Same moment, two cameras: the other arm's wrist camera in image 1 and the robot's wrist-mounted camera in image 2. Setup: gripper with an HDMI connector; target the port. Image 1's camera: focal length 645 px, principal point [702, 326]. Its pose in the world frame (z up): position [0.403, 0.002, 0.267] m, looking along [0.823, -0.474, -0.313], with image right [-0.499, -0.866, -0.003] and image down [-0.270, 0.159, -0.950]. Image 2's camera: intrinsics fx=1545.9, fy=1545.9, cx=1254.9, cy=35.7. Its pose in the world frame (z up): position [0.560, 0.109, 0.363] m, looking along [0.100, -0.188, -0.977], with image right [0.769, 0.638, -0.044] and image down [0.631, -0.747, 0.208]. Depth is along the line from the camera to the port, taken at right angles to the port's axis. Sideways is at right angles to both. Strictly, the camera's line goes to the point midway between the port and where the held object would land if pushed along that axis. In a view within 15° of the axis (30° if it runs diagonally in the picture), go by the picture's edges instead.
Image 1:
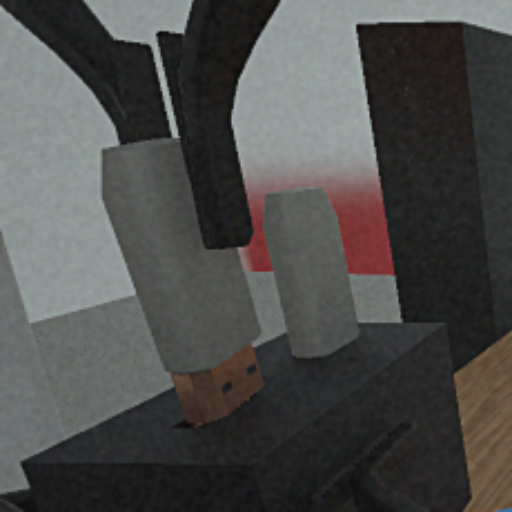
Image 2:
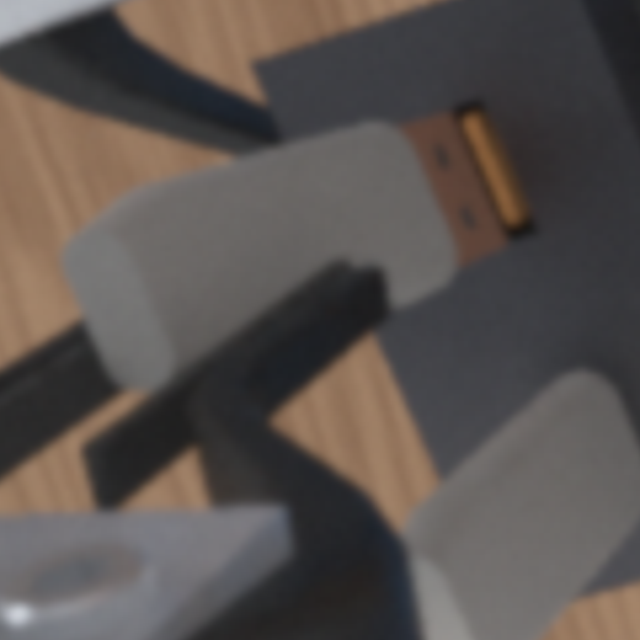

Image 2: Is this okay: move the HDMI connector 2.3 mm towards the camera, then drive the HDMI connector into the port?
No. Tilt the HDMI connector's tail end 6 deg down in the image, pivoting on its tip. Turn it 3 deg clockwise, as seen from its tail end. Then make that move, and push it straight in.
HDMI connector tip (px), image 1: [232, 401]
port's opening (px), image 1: [219, 408]
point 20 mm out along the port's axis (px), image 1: [187, 290]
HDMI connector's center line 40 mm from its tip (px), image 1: [151, 150]
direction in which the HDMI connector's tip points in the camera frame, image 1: [-0.01, 0.91, 0.40]
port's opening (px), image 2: [487, 173]
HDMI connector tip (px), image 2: [461, 185]
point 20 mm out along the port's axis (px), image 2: [366, 241]
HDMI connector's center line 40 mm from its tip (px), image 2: [127, 307]
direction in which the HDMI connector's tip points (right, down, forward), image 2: [0.09, -0.12, 0.99]
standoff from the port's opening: 1.1 mm
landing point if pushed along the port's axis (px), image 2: [467, 182]
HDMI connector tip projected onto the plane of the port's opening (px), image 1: [234, 407]
